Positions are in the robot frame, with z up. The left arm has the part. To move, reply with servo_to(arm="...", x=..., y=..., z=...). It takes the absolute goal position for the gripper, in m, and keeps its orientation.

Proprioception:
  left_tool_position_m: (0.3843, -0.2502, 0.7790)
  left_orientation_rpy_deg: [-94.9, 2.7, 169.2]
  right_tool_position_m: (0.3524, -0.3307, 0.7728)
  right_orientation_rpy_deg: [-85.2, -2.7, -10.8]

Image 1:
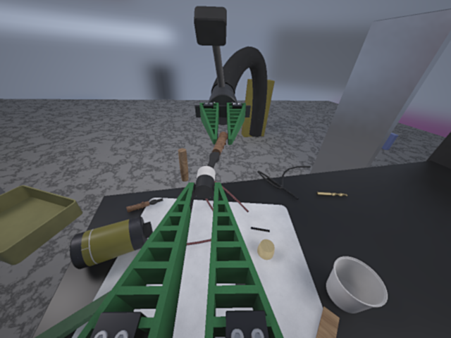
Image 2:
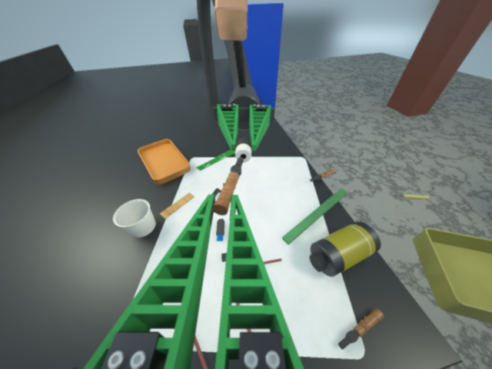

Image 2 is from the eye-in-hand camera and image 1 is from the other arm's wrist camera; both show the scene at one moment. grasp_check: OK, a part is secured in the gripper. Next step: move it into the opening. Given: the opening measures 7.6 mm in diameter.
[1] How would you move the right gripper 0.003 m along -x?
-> servo_to(arm="right", x=0.3494, y=-0.3307, z=0.7728)
